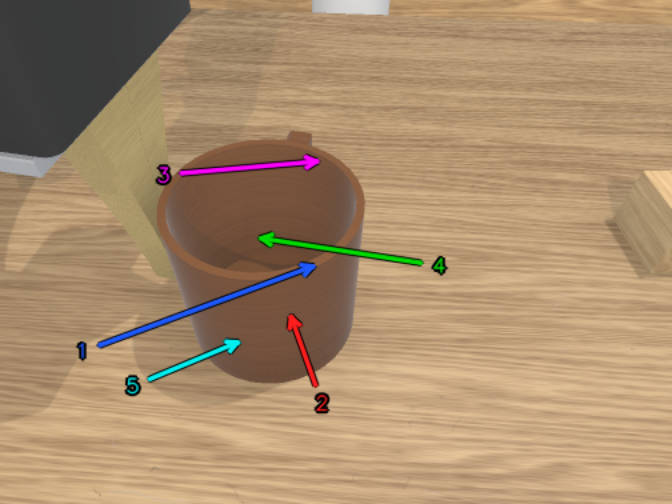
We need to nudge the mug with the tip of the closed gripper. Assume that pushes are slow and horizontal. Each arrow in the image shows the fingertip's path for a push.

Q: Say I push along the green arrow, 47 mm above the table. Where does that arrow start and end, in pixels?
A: From (420, 262) to (261, 238)

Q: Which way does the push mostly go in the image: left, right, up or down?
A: left

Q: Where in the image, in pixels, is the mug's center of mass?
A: (272, 263)

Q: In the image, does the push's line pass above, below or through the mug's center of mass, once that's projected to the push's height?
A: Through it

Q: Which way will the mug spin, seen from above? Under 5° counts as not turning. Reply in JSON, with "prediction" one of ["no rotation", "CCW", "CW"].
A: {"prediction": "no rotation"}
